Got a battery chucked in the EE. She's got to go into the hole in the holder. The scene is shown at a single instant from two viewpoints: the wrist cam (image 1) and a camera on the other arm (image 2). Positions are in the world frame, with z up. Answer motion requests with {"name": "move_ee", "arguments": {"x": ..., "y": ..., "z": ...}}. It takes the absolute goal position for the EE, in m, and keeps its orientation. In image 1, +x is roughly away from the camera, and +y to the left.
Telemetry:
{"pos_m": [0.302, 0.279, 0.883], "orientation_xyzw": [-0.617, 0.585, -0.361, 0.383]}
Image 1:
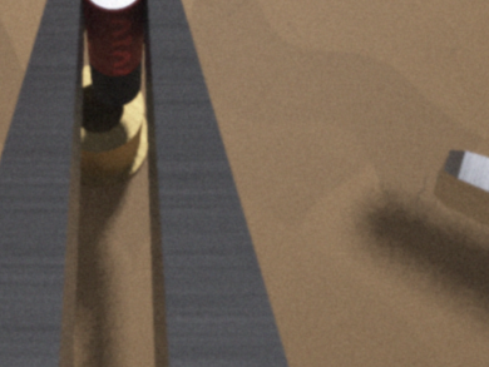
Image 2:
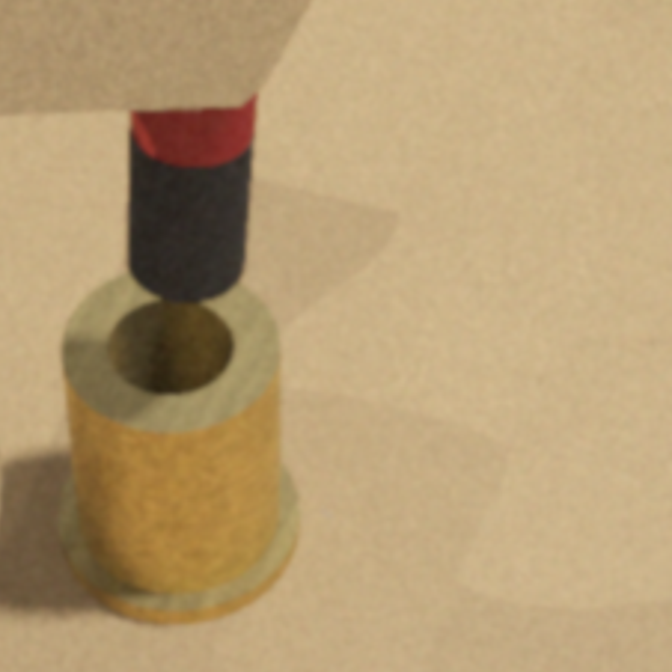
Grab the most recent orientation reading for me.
[-0.617, 0.585, -0.361, 0.383]
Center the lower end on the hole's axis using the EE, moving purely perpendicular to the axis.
{"name": "move_ee", "arguments": {"x": 0.301, "y": 0.283, "z": 0.883}}
